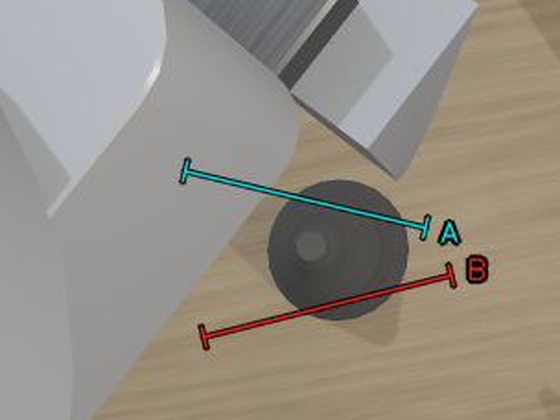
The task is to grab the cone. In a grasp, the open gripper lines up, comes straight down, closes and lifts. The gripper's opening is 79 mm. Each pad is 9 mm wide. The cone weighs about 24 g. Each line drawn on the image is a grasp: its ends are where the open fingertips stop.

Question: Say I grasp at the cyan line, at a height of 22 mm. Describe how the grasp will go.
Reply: A finger catches its edge, and pushes it aside.
